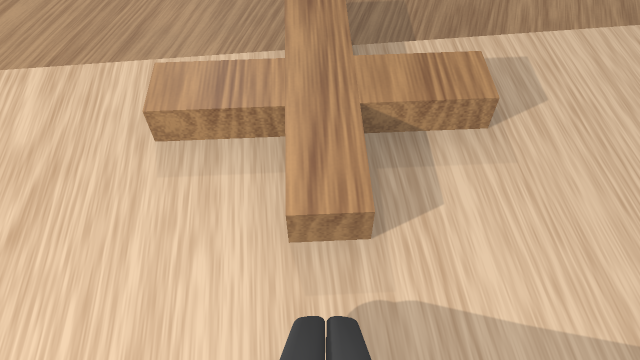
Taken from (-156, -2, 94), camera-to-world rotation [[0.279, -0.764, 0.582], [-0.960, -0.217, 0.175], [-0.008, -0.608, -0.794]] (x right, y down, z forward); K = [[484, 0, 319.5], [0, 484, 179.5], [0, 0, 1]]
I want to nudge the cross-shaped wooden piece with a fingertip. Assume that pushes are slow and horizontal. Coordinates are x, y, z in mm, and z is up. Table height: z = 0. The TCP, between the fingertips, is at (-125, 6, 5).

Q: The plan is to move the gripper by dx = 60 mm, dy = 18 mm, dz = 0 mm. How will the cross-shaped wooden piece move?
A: It slides along with almost no turn.
